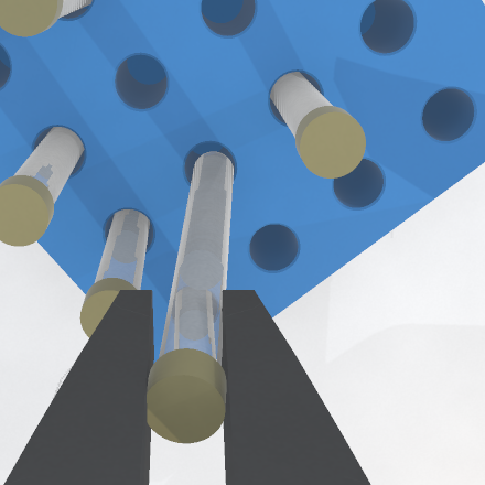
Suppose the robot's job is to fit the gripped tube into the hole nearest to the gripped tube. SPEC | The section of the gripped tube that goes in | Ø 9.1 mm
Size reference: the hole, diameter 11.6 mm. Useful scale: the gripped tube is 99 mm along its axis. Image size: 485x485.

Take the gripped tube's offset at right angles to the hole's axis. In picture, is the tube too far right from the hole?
Yes

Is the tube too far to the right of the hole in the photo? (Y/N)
Y

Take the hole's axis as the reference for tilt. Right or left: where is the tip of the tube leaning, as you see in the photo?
right

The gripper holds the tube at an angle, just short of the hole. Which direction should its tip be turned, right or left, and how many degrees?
Left, 4 degrees

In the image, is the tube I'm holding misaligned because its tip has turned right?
Yes

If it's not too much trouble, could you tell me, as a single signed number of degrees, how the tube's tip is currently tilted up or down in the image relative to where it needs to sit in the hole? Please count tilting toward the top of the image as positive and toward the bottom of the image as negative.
+6°

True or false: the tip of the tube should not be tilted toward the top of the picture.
True

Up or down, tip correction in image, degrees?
Down 6°
